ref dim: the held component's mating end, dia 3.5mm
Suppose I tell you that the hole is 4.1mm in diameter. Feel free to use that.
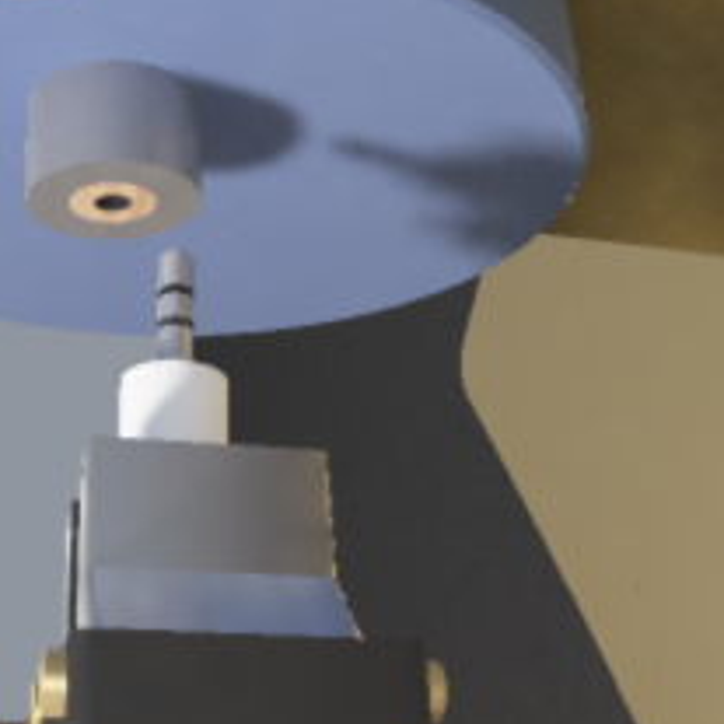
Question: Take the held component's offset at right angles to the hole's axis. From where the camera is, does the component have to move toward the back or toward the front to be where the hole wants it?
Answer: back

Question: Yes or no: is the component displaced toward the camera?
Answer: Yes

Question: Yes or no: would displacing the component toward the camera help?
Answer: No

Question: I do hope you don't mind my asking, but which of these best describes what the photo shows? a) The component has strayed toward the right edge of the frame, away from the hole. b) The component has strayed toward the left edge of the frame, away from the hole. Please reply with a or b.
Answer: a

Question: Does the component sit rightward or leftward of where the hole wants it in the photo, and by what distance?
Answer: Rightward, 6.4 mm

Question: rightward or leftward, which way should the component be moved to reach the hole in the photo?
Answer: leftward

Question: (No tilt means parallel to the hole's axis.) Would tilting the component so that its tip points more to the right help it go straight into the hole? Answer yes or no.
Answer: no

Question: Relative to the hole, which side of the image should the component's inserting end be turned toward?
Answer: Left

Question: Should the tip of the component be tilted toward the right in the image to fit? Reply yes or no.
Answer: no

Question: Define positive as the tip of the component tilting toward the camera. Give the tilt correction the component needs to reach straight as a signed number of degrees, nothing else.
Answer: 5

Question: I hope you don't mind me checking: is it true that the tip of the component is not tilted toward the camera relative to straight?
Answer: Yes
